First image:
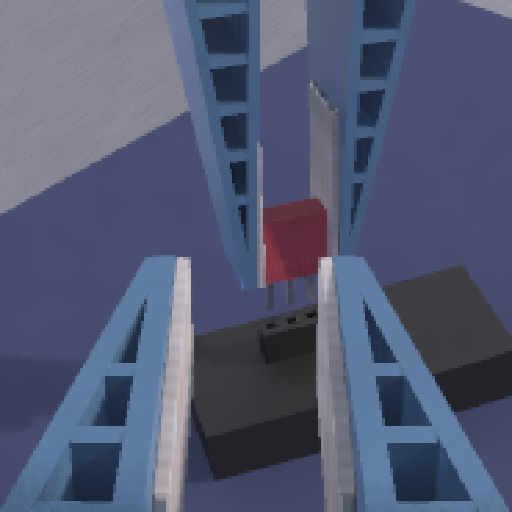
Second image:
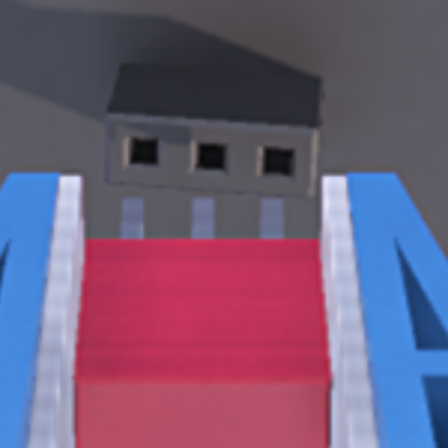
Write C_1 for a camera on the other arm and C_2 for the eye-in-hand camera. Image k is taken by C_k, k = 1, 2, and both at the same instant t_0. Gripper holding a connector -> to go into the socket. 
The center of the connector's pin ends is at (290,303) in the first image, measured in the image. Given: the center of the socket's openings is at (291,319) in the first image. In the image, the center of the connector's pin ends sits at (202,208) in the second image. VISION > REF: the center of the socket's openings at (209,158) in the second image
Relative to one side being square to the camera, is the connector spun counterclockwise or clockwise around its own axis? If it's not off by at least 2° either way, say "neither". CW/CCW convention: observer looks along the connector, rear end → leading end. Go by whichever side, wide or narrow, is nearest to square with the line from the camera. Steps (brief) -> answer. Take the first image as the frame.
Across its leading end, its midline runs from (266,308) to (313,298)
Square to the camera, that would run from (265,303) to (314,303)
So it's rolled about 18° counterclockwise
Answer: counterclockwise

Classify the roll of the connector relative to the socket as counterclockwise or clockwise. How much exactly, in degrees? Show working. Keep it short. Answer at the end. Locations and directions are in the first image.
Across its leading end, its midline runs from (266,308) to (313,298)
Matched to the socket, that would run from (266,307) to (313,298)
So it's rolled about 2° counterclockwise
Answer: counterclockwise, 2°
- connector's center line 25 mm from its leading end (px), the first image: (288,216)
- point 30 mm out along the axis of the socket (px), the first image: (277,218)
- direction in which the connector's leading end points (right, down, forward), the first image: [0.03, 0.86, 0.50]
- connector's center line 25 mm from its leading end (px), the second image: (202,403)
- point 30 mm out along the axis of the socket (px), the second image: (166,379)
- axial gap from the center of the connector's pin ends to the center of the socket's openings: 5.8 mm
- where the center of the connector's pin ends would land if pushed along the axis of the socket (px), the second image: (209,171)
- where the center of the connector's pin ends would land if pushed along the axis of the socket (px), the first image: (292,321)
